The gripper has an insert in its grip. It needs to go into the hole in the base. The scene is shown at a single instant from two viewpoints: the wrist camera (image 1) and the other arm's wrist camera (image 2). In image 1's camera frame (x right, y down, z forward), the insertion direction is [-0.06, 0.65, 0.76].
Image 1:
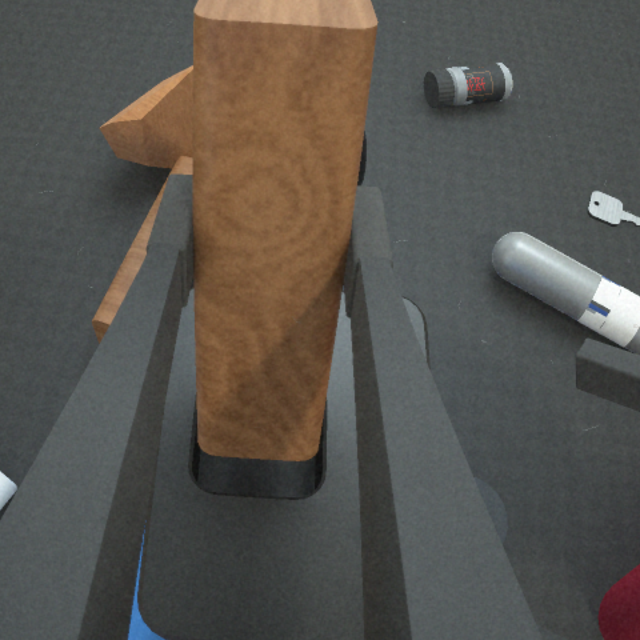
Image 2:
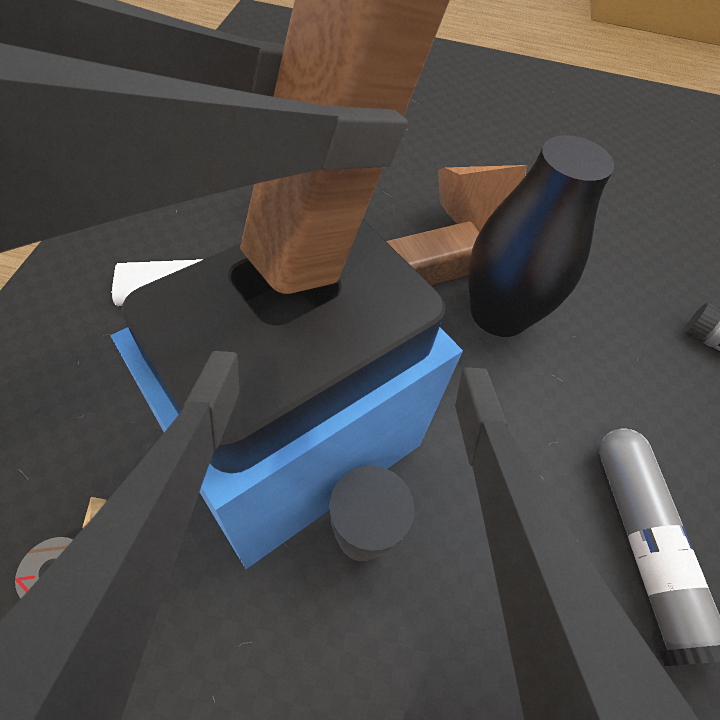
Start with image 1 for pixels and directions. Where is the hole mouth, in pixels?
(259, 433)

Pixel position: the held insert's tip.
(260, 413)

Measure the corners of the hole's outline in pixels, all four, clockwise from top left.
(201, 372), (324, 380), (322, 497), (189, 489)

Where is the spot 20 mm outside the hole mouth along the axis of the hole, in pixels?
(260, 407)

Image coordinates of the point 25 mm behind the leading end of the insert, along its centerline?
(264, 349)

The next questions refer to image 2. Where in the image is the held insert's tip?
(290, 262)

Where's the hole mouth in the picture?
(285, 280)

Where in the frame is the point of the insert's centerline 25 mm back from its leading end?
(307, 208)

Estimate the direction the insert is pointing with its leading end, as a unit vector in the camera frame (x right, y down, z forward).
[-0.33, 0.66, 0.67]

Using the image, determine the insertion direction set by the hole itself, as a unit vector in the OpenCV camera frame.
[-0.08, 0.54, 0.84]

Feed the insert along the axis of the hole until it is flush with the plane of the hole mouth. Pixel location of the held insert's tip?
(291, 276)

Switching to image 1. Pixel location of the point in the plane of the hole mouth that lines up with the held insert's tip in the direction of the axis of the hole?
(259, 423)

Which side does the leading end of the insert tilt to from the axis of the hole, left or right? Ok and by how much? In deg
0°

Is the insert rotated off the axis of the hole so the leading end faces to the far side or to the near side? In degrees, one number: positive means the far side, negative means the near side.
-19

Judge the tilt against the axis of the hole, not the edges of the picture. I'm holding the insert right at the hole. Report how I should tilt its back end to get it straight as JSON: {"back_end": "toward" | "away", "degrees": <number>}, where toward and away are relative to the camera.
{"back_end": "toward", "degrees": 19}

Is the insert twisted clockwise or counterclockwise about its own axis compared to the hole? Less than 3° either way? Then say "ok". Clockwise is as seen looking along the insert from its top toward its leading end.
ok

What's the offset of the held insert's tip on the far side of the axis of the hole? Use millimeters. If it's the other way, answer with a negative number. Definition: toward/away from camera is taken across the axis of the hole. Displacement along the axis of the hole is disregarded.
+3

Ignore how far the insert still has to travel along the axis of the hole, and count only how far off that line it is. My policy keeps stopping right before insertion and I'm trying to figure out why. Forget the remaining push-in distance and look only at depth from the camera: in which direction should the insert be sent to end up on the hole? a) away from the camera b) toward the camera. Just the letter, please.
b

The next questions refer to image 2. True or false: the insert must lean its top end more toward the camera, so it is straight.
True
